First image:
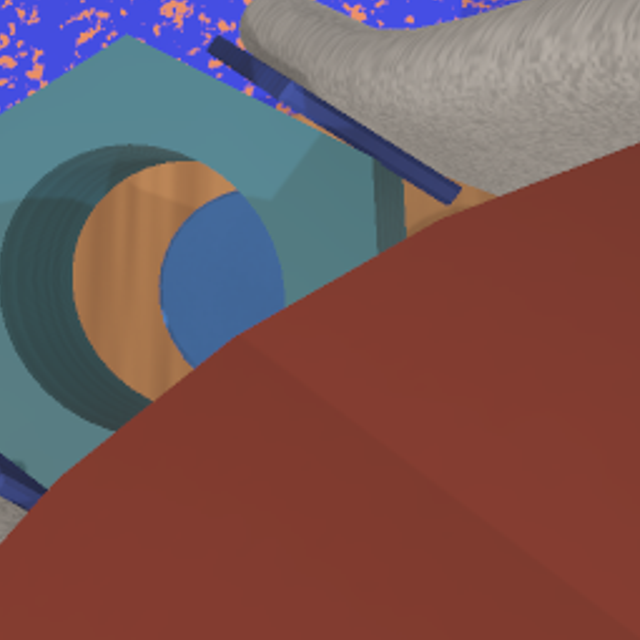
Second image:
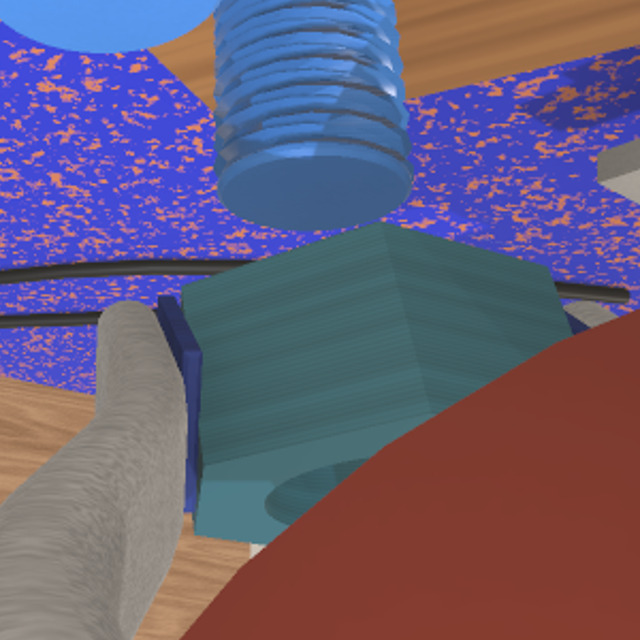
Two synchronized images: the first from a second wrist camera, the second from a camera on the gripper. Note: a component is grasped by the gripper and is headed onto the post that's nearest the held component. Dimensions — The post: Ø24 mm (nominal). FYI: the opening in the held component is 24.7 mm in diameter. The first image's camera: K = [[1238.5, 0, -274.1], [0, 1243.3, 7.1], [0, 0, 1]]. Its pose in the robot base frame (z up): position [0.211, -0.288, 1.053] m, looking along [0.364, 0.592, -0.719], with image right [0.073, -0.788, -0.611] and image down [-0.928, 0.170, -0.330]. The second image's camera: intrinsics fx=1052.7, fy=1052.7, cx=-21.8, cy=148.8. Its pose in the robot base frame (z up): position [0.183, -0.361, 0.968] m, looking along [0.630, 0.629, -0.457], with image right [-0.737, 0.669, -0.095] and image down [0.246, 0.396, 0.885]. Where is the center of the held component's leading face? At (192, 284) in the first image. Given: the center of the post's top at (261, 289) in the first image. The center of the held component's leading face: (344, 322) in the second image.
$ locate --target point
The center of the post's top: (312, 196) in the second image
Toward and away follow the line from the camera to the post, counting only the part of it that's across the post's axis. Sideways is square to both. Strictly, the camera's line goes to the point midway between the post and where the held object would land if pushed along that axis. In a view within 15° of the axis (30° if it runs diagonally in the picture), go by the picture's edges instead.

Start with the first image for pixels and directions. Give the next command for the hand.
Swing the component's back end 6.8° up in the image and 8.4° away from the camera, pivoting on its leading end. Shift the component 3 mm up in the image and 1 mm towards the camera. Then push it straight on.
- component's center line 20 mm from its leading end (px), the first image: (133, 286)
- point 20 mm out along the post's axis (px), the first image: (200, 254)
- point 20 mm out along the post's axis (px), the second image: (321, 354)
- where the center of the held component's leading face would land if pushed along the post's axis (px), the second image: (336, 199)
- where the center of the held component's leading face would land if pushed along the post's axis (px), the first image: (242, 309)

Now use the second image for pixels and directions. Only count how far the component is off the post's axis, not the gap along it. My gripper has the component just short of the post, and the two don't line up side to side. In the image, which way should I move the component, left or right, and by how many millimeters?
Left, 3 mm
